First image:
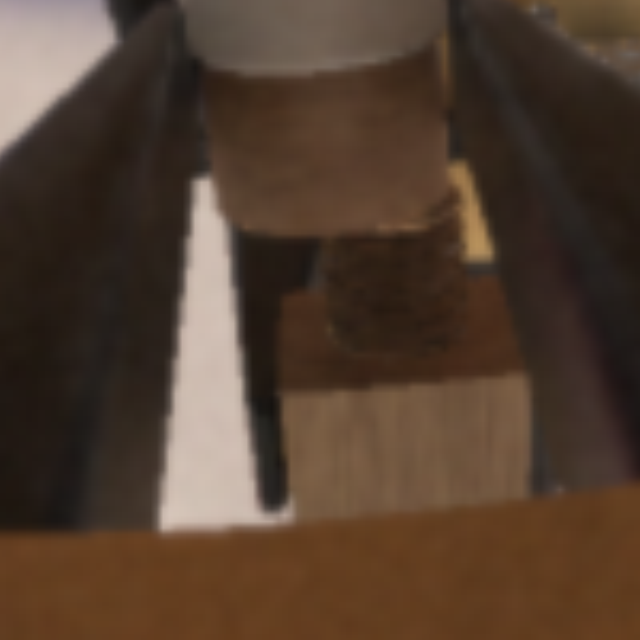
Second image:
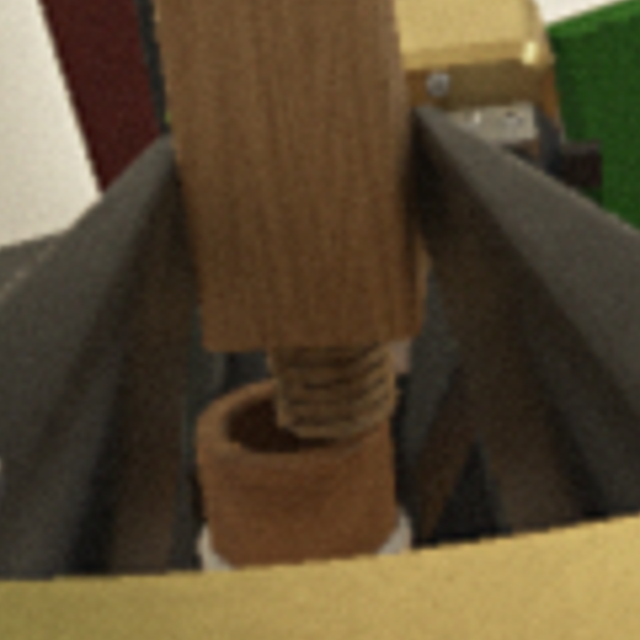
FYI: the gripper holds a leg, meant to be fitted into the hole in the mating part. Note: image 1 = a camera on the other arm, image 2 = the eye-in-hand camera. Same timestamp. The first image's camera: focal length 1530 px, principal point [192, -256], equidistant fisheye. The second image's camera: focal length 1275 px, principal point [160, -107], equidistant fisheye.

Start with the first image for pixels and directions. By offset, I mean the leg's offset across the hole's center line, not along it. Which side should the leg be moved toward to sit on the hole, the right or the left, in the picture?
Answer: left
